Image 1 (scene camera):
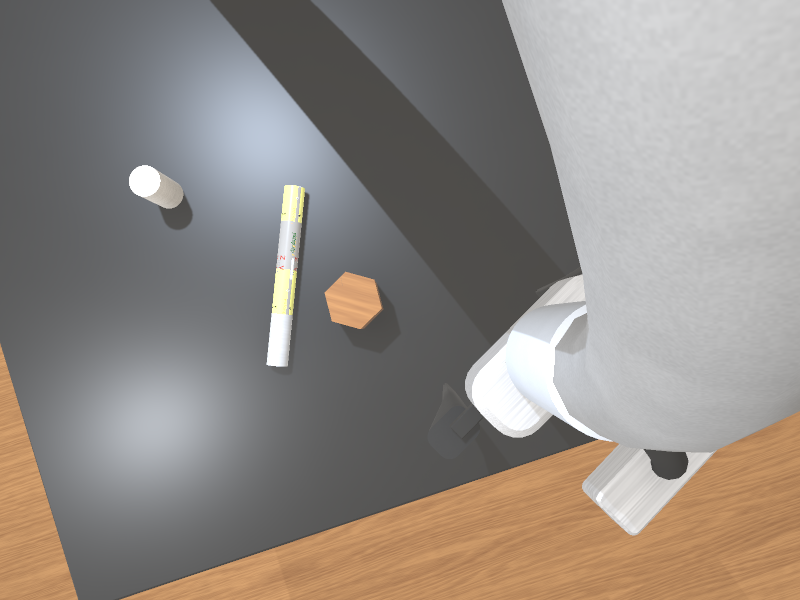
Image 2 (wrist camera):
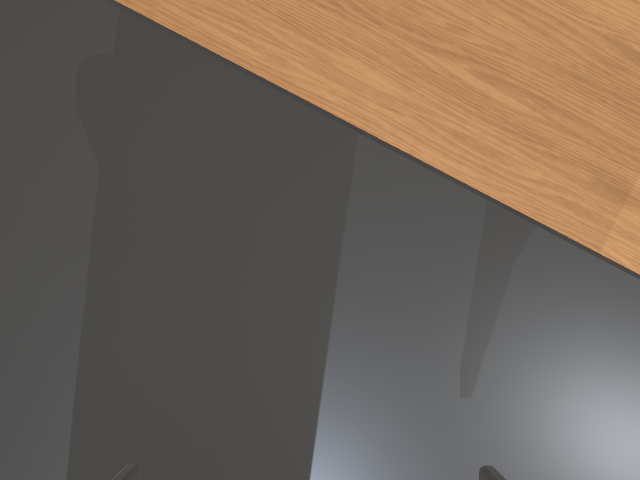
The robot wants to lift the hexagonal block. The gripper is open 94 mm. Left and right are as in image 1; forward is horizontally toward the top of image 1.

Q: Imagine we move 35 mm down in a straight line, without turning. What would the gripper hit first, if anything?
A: The table
